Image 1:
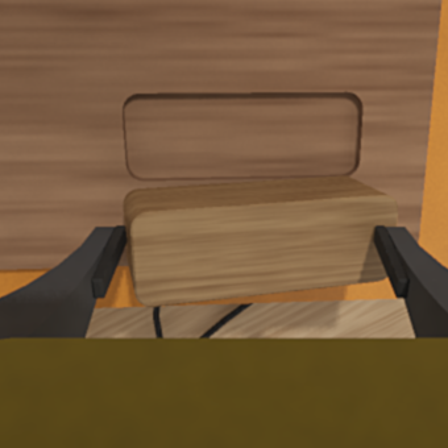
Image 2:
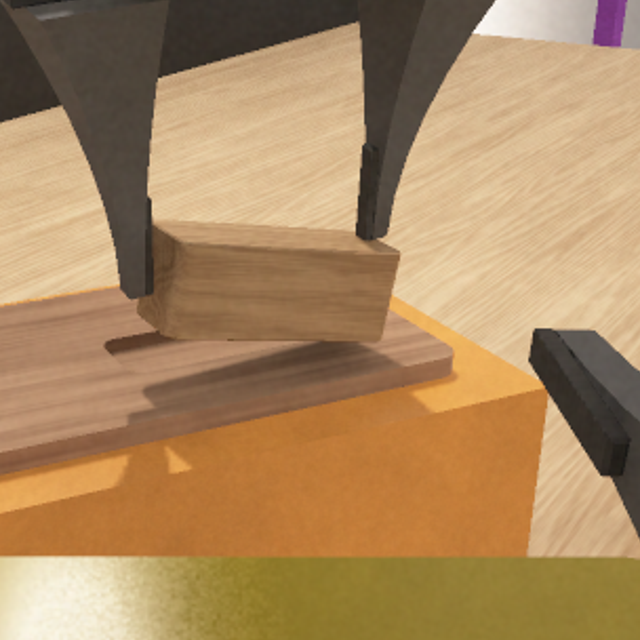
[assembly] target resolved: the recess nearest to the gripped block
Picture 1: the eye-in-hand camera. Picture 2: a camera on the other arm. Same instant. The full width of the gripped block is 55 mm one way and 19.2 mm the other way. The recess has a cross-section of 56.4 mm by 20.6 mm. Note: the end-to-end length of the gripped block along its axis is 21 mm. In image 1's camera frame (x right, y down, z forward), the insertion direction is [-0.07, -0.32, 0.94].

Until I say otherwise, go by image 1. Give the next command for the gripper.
Swing the gripped block's rear end 11 deg to the left, pivoting on its leading end. Move the gripped block 18.1 mm toward the top of the picture. Then slide it straight in.
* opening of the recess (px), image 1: (244,137)
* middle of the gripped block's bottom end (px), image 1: (245,222)
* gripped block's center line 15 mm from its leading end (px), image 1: (264,241)
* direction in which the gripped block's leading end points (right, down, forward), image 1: [-0.26, -0.29, 0.92]
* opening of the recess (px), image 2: (224,337)
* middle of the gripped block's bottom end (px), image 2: (260,326)
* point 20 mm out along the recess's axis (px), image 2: (225,257)
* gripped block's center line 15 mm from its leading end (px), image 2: (273,261)
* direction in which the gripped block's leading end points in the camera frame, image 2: [-0.15, 0.94, 0.32]
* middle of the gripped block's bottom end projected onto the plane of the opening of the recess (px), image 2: (259,366)
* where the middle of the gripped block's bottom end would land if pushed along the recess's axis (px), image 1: (243,210)
